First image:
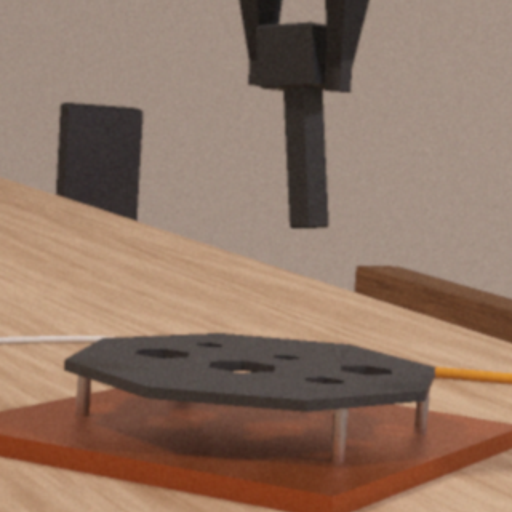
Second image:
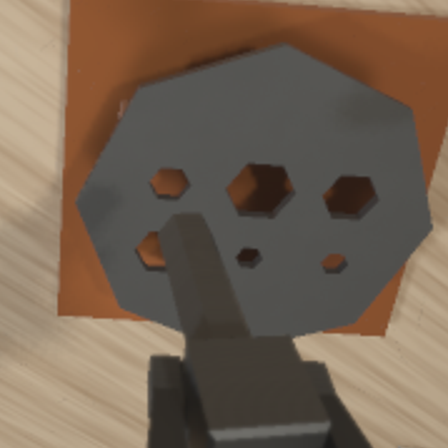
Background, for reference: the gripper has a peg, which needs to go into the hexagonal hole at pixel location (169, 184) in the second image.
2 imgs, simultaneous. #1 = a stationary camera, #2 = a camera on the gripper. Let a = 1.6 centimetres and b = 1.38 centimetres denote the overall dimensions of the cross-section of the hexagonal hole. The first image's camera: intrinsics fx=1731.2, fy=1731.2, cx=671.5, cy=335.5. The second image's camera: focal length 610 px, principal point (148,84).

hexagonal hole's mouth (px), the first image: (325,380)
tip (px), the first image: (309,228)
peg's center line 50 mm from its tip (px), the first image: (302,84)
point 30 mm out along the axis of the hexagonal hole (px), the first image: (331,298)
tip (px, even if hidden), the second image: (184,231)
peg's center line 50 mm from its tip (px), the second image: (232,380)
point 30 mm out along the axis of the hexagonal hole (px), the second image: (173,231)
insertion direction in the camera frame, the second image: [0.00, -0.37, 0.93]
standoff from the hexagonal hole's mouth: 56.3 mm
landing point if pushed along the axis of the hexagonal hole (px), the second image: (175,140)
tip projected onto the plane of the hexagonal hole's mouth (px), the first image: (298,386)
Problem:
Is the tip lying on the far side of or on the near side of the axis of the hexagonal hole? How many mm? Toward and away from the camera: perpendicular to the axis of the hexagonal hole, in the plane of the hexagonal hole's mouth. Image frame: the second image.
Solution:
near side, 18.5 mm
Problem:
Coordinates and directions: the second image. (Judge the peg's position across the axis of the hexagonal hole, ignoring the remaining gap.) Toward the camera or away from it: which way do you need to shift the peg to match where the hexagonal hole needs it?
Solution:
Away
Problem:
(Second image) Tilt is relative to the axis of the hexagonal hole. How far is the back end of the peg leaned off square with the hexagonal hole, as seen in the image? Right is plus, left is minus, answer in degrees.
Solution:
8°
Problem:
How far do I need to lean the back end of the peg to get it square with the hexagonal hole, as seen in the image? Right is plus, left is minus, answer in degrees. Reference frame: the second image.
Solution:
-8°
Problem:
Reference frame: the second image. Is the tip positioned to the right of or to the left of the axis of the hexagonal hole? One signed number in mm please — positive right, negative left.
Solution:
3.3
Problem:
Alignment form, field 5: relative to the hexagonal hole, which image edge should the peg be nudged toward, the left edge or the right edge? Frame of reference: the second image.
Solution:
Left edge
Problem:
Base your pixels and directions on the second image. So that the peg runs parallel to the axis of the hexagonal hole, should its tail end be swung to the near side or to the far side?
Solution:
near side
